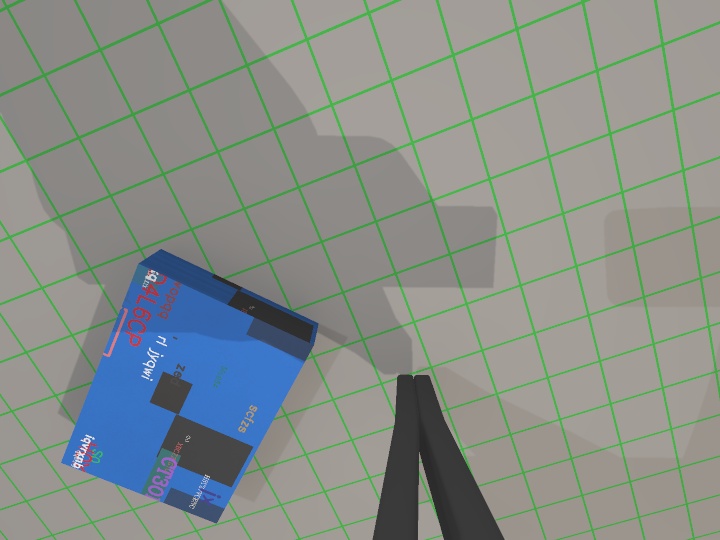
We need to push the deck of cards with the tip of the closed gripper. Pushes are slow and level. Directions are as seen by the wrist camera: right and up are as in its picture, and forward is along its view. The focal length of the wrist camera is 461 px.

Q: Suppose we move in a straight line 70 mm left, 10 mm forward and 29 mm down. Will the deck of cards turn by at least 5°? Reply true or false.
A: true

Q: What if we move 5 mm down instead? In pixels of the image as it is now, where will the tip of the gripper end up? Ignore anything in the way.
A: (412, 405)

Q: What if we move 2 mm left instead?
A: (407, 390)
